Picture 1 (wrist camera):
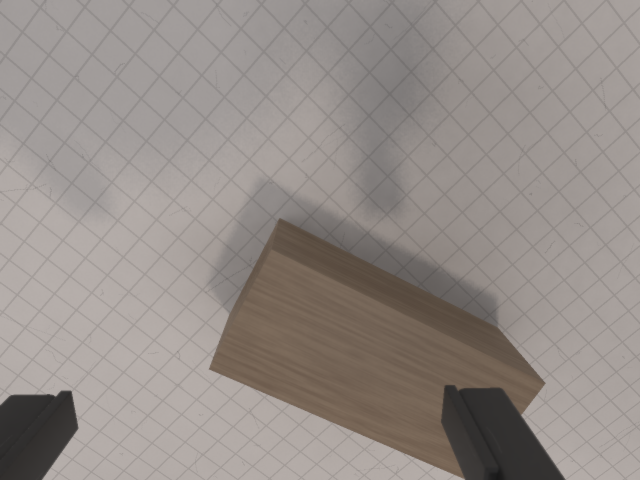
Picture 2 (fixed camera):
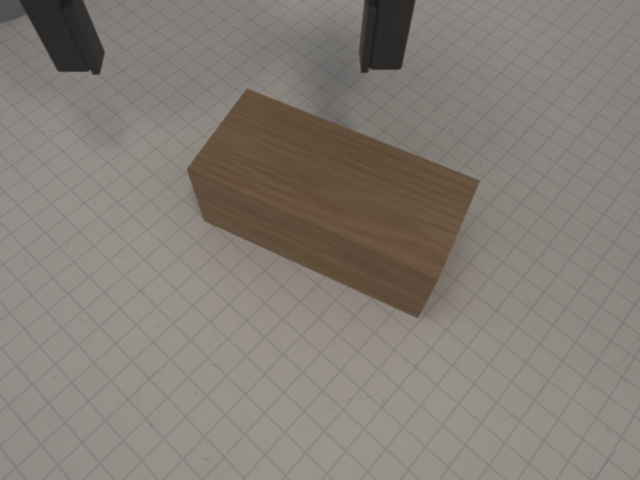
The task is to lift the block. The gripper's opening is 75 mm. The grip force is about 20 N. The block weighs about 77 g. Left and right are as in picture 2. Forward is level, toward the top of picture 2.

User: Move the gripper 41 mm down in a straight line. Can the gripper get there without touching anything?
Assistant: No
